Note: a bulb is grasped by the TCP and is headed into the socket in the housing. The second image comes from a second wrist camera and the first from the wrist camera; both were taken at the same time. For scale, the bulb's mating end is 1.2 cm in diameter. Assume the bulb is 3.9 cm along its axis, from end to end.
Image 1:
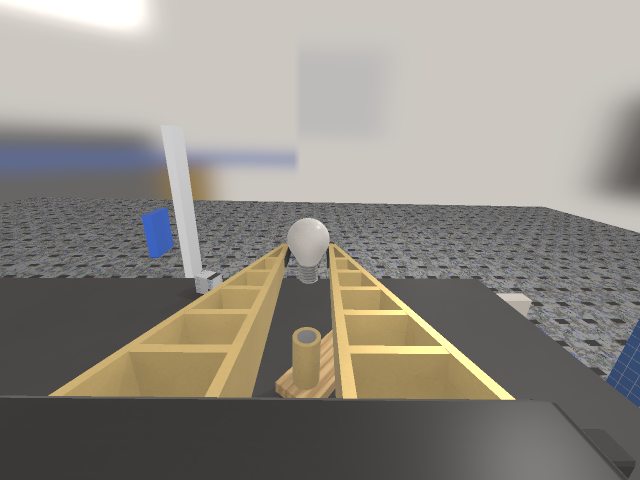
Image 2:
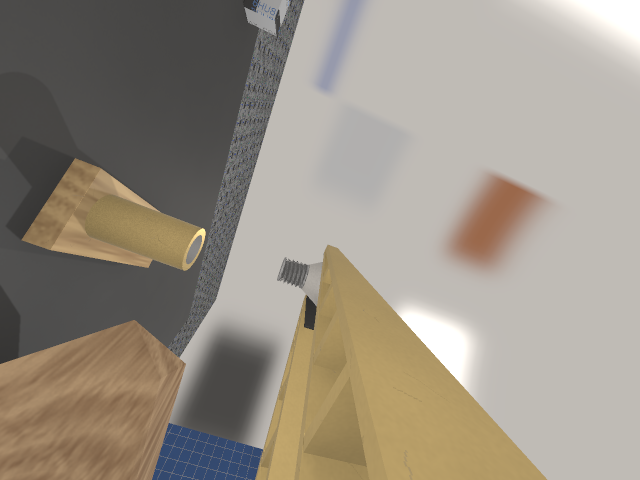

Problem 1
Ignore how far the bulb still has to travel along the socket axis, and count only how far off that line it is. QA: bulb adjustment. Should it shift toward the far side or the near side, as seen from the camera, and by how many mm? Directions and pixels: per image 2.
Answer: Near side, 8.7 mm
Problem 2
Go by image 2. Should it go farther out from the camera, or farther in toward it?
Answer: Farther in toward the camera, 8.7 mm.
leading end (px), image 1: (308, 279)
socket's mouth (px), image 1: (306, 336)
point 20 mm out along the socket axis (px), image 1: (307, 310)
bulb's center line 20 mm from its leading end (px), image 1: (308, 249)
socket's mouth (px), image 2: (194, 249)
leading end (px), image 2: (280, 268)
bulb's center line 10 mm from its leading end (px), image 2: (301, 275)
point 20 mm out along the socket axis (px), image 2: (241, 266)
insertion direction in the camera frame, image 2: [-0.92, -0.37, -0.13]
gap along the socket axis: 35.8 mm
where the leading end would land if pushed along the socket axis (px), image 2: (205, 240)
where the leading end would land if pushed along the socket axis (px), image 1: (308, 326)
